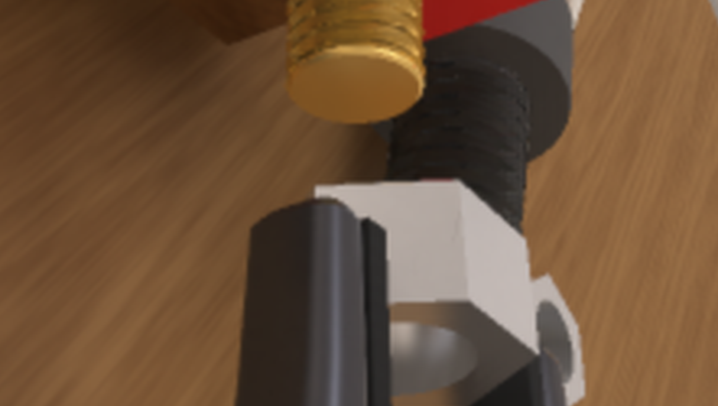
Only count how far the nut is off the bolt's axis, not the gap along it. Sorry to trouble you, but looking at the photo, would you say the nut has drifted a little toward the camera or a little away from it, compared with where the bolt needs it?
away

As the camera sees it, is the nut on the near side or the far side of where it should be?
the far side

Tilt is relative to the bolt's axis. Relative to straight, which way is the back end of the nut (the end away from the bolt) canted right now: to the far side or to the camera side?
Camera side

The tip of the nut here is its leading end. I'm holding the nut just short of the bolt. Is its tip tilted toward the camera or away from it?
Away from the camera.

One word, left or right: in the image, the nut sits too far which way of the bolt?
right

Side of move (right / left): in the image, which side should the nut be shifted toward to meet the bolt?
Left

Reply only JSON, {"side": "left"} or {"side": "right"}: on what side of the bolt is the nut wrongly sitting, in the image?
{"side": "right"}
